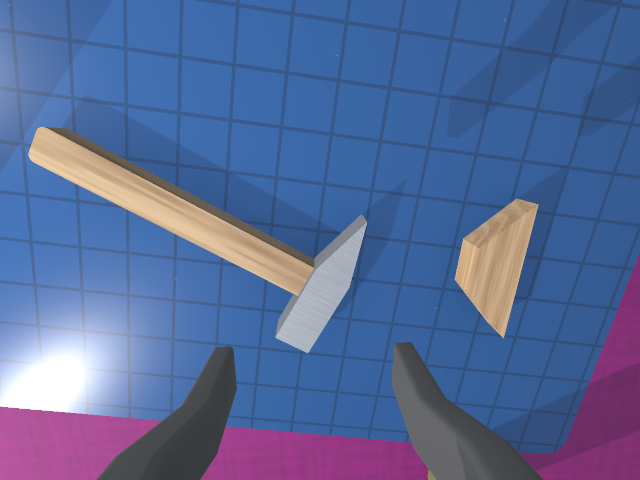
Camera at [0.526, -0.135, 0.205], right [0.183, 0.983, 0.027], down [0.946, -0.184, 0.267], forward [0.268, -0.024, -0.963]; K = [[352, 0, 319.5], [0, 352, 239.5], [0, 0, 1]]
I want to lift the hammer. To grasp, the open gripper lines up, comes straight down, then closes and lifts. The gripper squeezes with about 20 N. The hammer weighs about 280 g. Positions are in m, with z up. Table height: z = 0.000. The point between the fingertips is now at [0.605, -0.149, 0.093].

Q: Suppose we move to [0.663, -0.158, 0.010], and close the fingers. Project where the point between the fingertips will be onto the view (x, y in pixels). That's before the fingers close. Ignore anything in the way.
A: [316, 366]

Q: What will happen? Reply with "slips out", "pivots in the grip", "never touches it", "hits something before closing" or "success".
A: never touches it
